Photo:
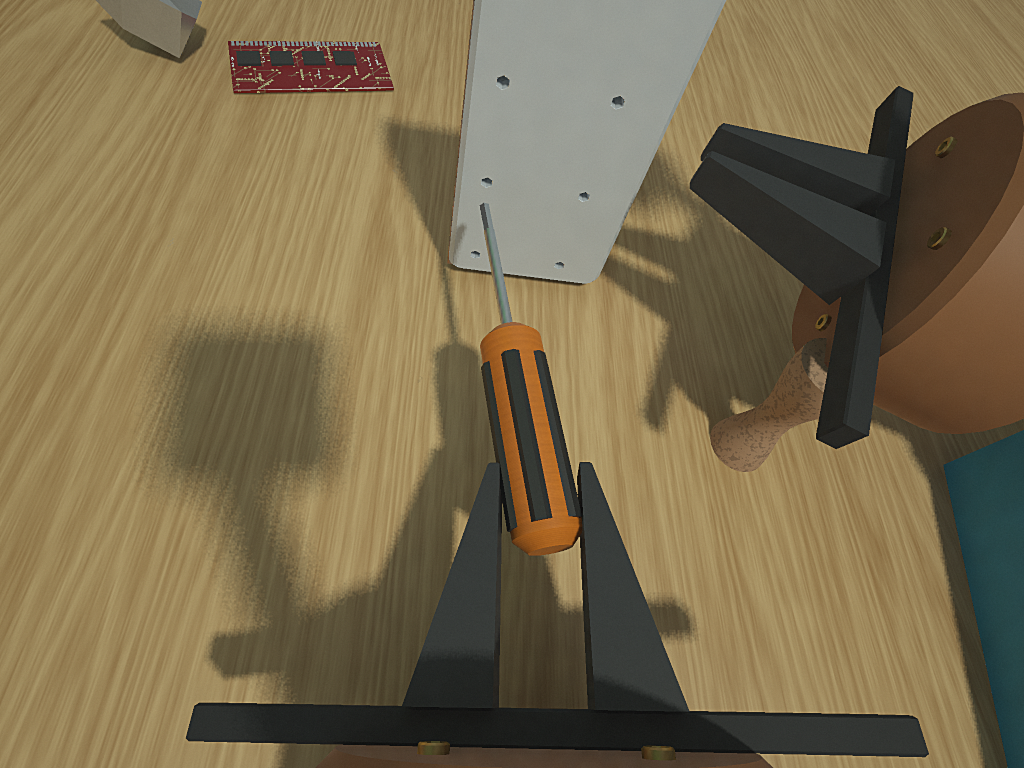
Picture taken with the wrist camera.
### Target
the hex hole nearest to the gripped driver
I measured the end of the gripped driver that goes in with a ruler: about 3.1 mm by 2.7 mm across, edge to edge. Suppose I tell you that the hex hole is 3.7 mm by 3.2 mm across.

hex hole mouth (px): (486, 182)
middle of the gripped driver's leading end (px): (484, 206)
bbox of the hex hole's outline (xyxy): [481, 177, 492, 187]
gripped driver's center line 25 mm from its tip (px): (497, 272)
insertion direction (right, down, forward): [0.01, -0.86, 0.51]
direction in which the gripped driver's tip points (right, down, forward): [-0.16, -0.88, 0.44]
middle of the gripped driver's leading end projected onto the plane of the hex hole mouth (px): (485, 179)
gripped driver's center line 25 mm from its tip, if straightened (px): (480, 269)

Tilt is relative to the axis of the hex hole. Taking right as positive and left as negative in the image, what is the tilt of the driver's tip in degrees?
-10°

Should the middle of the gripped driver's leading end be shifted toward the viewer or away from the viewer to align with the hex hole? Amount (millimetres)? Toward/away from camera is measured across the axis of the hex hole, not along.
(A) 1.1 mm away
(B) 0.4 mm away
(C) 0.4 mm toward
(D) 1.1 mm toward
A

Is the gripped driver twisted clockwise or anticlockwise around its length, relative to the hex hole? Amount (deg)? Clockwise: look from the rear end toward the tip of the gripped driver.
Hard to tell from this view: somewhere between 6 degrees anticlockwise and 35 degrees anticlockwise. A closer look or another angle would help.

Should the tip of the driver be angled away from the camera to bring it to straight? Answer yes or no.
yes

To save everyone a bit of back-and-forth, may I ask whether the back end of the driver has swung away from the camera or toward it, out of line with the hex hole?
Away
